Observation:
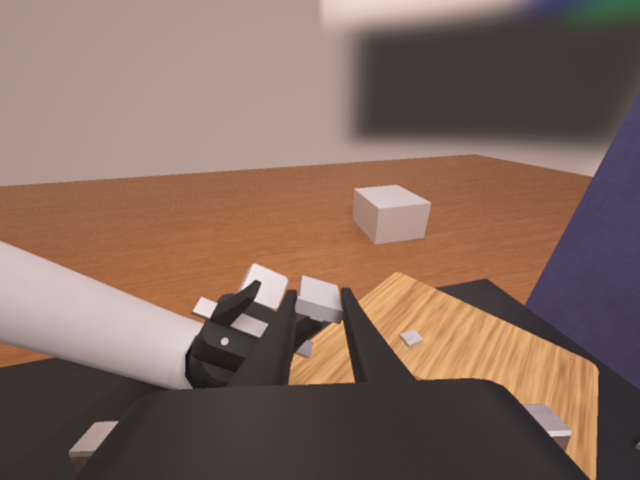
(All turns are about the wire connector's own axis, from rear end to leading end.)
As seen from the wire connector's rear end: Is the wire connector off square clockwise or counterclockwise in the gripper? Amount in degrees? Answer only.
Clockwise, 20 deg
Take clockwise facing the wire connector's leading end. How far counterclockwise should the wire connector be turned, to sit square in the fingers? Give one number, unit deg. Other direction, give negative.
-20
